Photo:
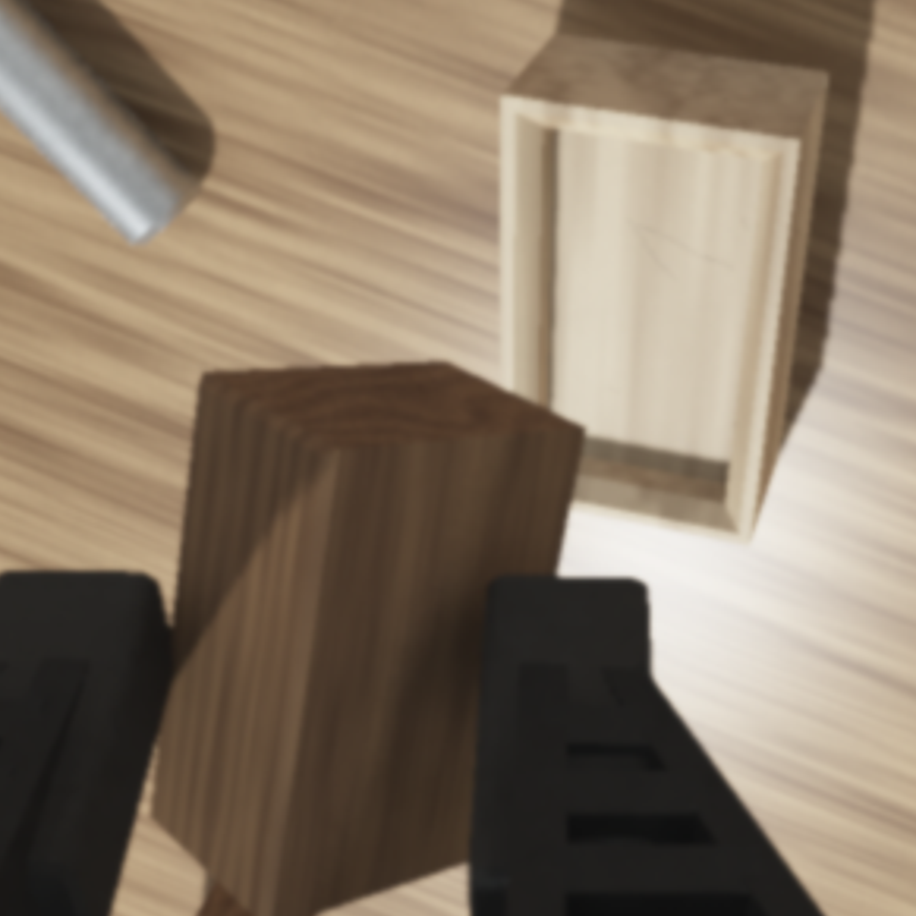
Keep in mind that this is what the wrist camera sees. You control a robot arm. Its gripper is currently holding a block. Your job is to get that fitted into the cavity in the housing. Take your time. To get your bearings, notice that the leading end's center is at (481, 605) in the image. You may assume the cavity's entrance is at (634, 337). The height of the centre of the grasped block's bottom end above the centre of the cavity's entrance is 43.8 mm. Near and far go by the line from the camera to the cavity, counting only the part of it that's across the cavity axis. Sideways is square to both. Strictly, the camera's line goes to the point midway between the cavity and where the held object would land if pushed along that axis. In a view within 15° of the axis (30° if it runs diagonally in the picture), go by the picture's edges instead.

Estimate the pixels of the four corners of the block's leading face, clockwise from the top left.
(456, 370), (585, 432), (506, 837), (393, 752)

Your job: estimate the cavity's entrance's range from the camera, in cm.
15.2 cm

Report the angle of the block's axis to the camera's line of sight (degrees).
50.0°

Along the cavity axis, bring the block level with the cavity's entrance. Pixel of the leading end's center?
(634, 314)

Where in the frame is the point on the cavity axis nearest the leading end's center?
(483, 630)

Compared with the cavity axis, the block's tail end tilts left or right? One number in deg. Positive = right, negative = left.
-37.0

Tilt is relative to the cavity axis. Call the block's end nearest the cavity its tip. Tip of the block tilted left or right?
Right

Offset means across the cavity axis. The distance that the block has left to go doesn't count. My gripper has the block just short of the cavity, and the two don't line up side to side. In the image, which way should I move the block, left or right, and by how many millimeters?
Right, 1 mm

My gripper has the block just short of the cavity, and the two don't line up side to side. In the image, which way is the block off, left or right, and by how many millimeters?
Left, 1 mm

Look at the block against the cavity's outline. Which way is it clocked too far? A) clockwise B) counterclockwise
B

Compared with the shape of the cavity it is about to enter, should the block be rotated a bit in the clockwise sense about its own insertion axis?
Yes

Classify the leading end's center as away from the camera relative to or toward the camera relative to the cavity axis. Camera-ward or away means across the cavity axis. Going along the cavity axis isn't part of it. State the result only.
Toward

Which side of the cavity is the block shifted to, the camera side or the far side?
The camera side, 2 mm.

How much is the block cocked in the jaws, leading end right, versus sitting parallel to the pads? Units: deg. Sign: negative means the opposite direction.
+45.7

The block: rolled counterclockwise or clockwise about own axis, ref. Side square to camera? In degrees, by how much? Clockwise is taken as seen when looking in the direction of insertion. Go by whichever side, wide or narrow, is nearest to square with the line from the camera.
Clockwise, 30.4°

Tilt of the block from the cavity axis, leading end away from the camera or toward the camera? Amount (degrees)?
Away, 8.5°
